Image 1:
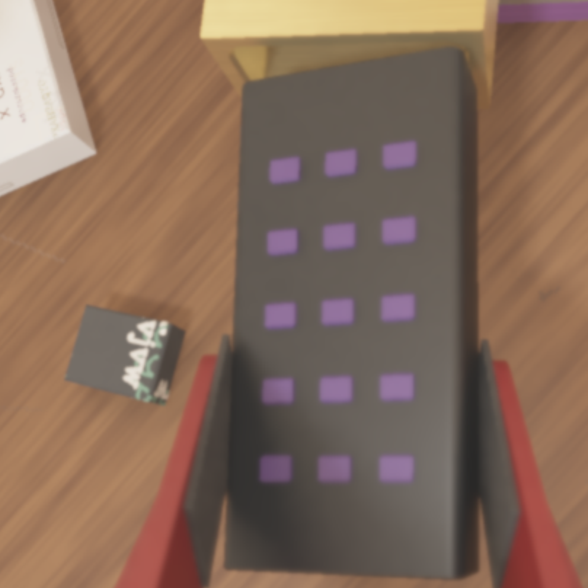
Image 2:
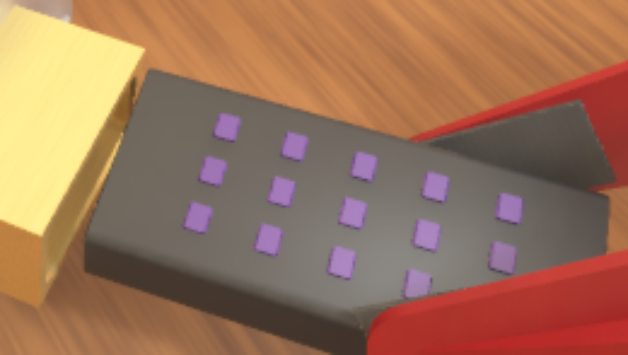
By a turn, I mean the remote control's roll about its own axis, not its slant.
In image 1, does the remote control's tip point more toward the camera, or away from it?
Away
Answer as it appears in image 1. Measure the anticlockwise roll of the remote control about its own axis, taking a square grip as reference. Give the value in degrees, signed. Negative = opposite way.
19.2
